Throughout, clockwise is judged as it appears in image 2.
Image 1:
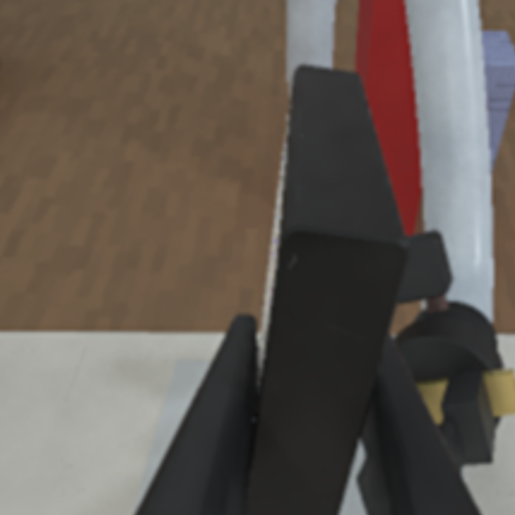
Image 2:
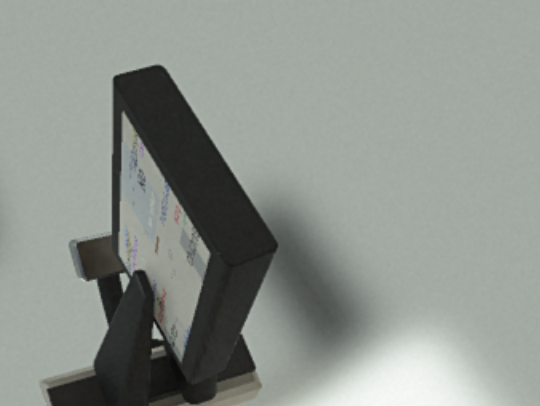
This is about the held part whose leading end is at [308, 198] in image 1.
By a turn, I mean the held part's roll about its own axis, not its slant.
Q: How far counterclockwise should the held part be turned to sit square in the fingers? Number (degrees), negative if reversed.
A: -8
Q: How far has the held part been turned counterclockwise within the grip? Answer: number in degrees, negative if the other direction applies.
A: 8
